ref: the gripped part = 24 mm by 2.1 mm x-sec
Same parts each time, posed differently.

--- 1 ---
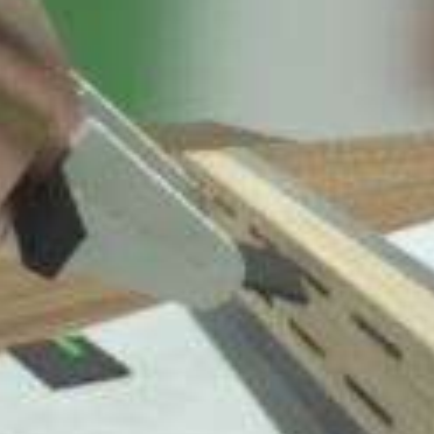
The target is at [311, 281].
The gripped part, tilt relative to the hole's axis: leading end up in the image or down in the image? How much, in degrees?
17° down

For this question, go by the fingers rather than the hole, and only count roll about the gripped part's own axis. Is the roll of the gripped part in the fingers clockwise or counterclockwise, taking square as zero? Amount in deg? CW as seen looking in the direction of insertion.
2° counterclockwise

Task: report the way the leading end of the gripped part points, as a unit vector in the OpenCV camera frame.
[0.88, 0.26, 0.40]

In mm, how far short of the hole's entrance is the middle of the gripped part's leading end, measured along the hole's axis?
3.4 mm

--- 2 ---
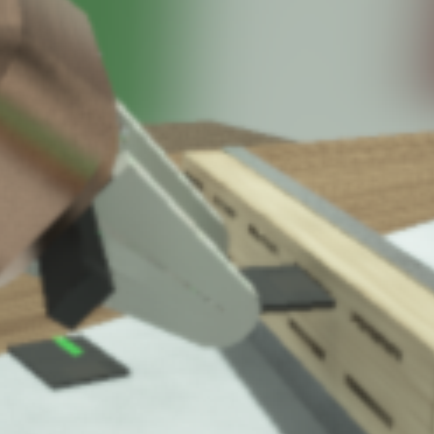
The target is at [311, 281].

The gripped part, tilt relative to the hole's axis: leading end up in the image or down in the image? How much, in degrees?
2° up

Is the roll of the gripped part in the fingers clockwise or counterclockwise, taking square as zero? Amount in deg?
14° counterclockwise

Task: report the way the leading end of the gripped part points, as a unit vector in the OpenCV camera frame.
[0.90, -0.06, 0.43]

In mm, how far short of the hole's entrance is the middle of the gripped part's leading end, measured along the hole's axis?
0.5 mm

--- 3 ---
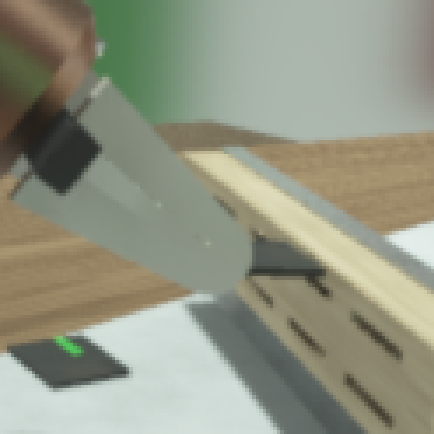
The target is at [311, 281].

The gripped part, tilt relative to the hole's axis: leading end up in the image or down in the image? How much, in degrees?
3° down

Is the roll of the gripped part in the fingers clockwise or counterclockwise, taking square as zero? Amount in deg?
0°

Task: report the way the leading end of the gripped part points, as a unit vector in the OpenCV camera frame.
[0.88, 0.02, 0.48]

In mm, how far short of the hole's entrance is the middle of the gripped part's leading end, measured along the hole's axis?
2.1 mm

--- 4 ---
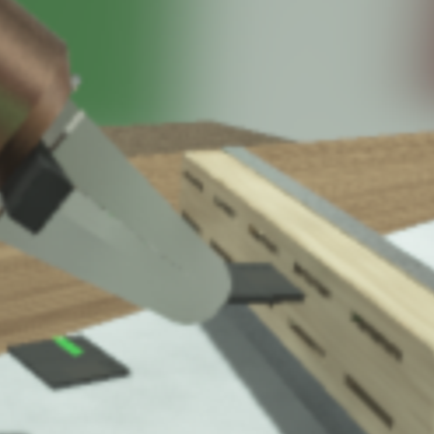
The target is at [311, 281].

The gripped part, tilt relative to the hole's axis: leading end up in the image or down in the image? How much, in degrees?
0°

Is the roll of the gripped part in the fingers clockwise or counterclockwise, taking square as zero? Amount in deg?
0°

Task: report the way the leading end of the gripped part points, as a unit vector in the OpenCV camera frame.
[0.91, -0.02, 0.41]

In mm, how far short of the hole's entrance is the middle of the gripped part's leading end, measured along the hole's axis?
6.0 mm

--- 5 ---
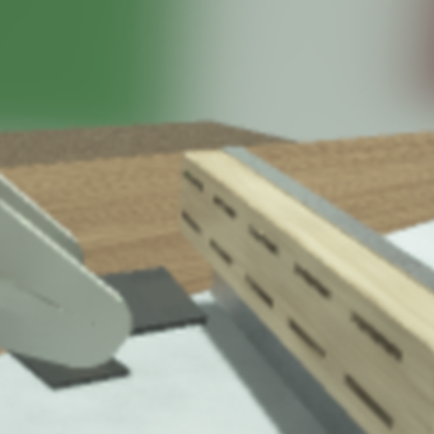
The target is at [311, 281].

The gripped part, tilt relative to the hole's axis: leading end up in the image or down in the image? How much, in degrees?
7° up

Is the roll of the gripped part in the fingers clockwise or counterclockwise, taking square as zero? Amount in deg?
0°

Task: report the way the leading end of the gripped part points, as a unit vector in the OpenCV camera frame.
[0.83, -0.14, 0.53]

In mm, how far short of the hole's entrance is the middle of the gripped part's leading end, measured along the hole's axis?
30.2 mm

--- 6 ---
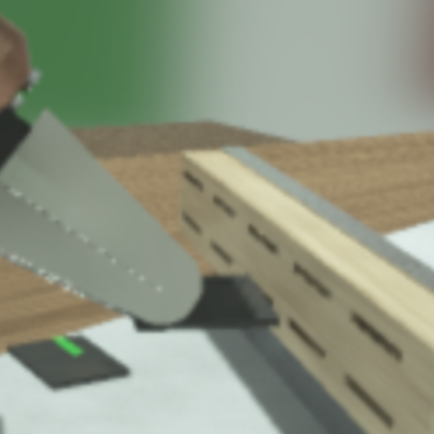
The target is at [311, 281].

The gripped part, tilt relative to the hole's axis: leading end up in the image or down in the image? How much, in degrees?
0°

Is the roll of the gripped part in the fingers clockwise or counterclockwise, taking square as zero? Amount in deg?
23° clockwise

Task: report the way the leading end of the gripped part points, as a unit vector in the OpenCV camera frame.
[0.91, -0.02, 0.41]

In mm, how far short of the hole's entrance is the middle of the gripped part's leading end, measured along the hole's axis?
11.4 mm

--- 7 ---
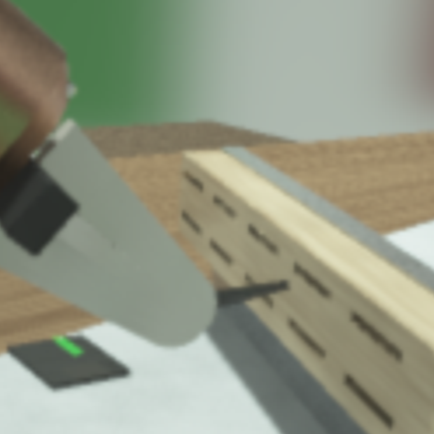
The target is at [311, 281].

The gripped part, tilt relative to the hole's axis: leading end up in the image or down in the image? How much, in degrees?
6° up

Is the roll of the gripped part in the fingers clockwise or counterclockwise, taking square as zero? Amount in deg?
26° counterclockwise

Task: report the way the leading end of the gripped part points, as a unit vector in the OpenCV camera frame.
[0.78, -0.12, 0.62]

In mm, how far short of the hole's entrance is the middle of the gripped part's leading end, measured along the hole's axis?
13.8 mm

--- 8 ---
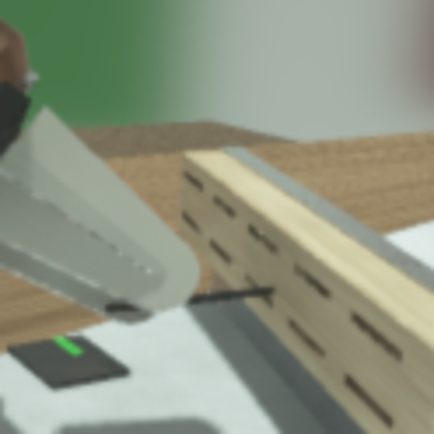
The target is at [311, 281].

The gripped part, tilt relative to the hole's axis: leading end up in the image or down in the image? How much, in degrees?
4° up

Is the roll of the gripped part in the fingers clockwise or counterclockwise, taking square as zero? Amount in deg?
6° clockwise

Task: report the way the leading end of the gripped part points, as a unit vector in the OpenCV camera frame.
[0.76, -0.10, 0.65]

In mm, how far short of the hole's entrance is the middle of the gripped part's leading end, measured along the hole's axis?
11.1 mm
